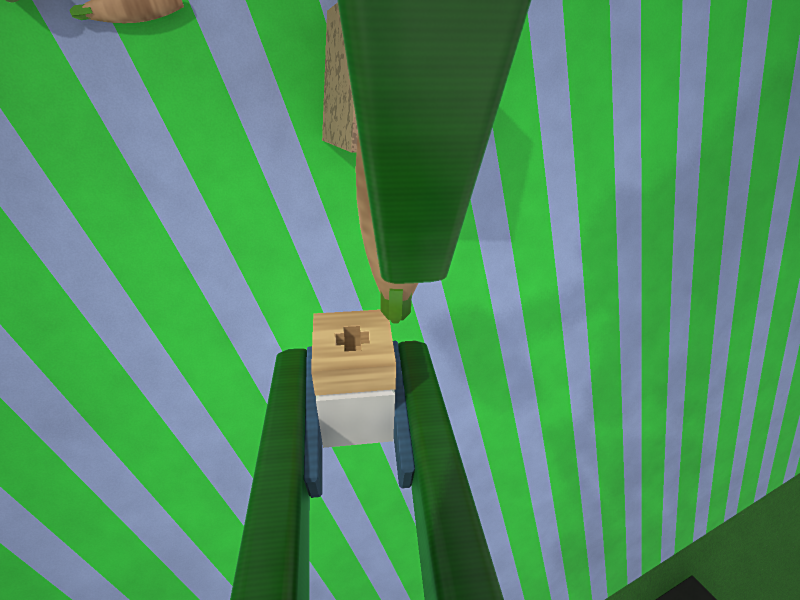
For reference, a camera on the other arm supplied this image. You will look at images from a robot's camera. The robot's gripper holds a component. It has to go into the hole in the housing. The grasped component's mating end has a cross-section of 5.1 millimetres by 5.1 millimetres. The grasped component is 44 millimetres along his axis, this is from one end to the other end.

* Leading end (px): (395, 318)
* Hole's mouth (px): (352, 337)
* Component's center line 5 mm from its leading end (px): (396, 296)
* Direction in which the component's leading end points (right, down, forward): [-0.03, 0.75, 0.66]
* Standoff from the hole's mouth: 2 mm
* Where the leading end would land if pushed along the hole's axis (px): (395, 327)

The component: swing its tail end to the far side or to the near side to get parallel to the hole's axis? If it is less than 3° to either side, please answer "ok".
ok

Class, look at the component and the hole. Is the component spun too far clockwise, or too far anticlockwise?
clockwise

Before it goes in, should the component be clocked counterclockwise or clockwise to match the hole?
counterclockwise

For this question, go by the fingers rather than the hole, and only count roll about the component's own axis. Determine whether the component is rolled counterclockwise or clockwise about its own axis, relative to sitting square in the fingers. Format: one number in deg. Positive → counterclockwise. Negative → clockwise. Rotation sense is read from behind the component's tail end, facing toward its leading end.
-10

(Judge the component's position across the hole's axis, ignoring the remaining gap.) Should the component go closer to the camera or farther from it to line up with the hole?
Closer

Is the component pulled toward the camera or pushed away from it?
pushed

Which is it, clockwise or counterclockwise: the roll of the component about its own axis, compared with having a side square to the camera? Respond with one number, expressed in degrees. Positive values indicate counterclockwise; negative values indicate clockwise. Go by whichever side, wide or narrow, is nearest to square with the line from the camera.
-2

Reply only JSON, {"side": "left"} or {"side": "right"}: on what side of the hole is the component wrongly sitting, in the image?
{"side": "right"}
